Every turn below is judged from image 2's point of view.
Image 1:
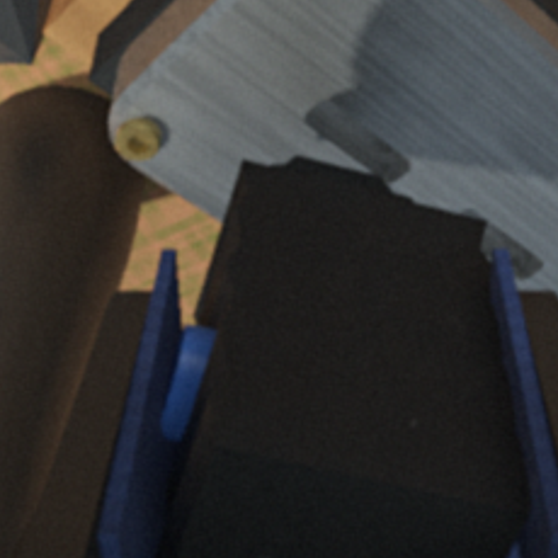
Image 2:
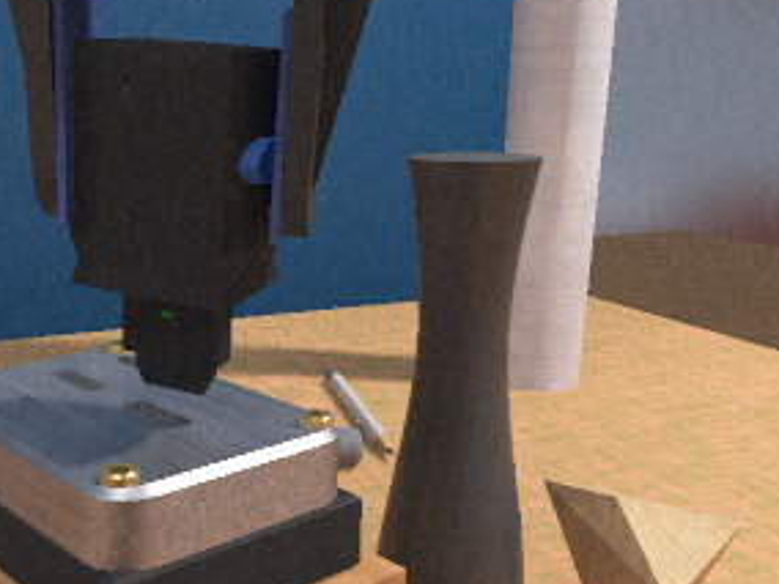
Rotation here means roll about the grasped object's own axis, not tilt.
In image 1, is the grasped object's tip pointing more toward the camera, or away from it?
Away
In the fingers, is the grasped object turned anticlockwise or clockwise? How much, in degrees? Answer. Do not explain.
Clockwise, 17°
